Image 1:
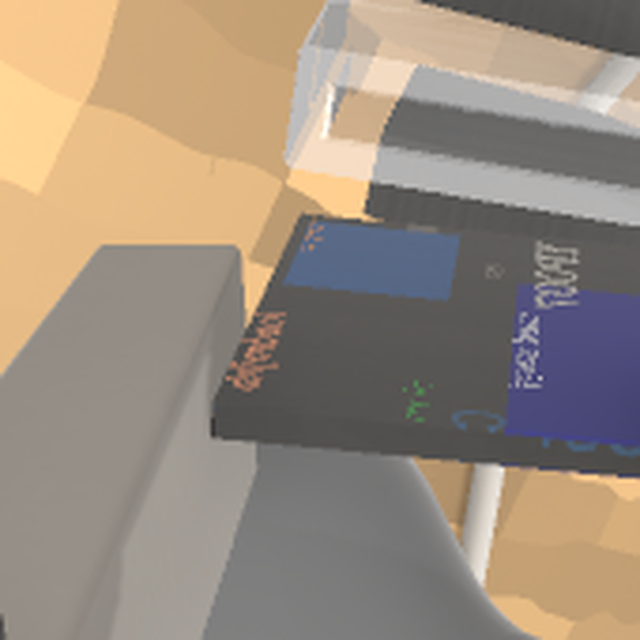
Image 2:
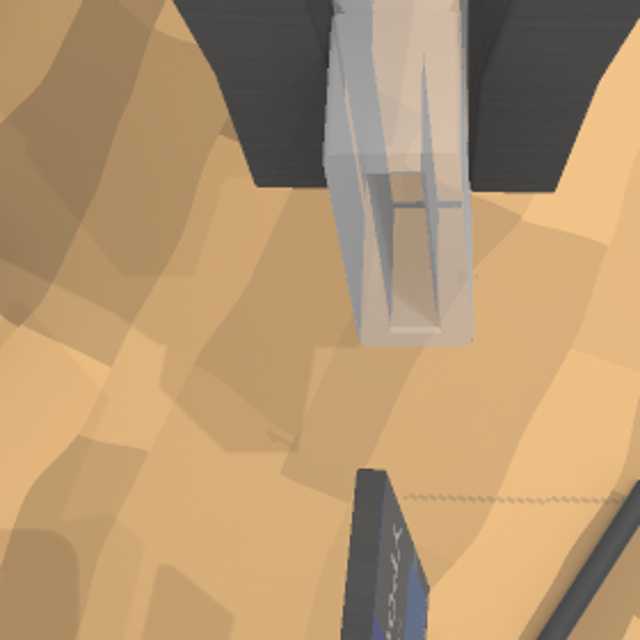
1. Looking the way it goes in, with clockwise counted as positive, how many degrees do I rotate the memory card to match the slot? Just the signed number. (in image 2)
+4.0
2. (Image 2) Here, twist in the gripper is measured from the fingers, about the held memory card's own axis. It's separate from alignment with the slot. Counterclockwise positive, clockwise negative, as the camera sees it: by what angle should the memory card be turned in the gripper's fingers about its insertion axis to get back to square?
6.3°
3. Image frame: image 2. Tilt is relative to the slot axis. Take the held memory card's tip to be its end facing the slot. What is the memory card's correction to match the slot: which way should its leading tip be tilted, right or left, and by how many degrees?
Left, 3.2 degrees
